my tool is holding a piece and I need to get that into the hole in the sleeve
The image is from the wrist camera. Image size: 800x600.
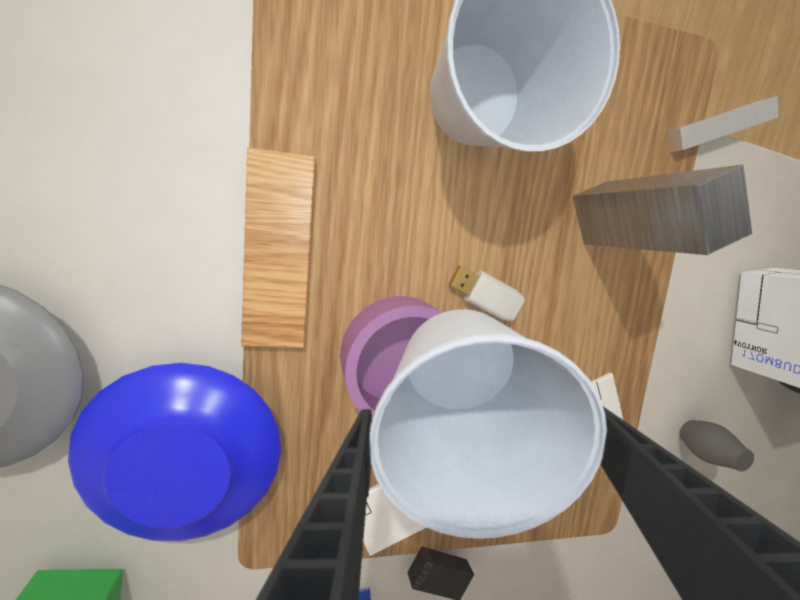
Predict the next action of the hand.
Swing the piece's rear end 13 deg to the right and 6 deg toward the top of the picture, pivoting on its leading end. Move the piece 15.3 mm to the left and 11.6 mm toward the bottom of the picture. Then slide it straight in.
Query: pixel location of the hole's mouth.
[410, 369]
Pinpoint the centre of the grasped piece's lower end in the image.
[459, 361]
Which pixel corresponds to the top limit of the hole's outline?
[411, 316]
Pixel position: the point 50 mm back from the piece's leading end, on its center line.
[481, 430]
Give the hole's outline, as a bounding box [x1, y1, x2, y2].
[356, 316, 461, 420]
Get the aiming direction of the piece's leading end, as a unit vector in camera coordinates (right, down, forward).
[0.00, -0.31, 0.95]
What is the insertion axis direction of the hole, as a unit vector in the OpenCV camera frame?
[-0.23, -0.20, 0.95]
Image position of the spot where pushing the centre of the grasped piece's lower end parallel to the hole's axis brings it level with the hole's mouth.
[441, 345]
